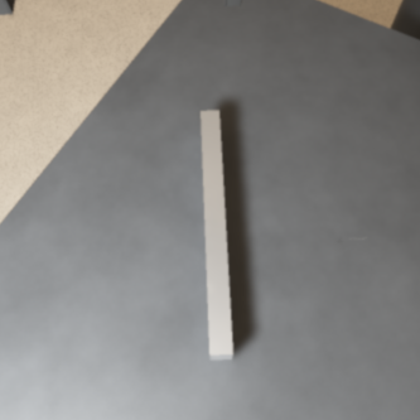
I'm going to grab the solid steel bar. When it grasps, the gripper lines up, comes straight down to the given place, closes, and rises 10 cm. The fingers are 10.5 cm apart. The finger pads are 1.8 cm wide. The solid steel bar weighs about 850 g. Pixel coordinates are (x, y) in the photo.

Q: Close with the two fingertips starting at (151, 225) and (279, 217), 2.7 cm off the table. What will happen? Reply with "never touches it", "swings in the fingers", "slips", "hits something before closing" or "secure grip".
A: secure grip
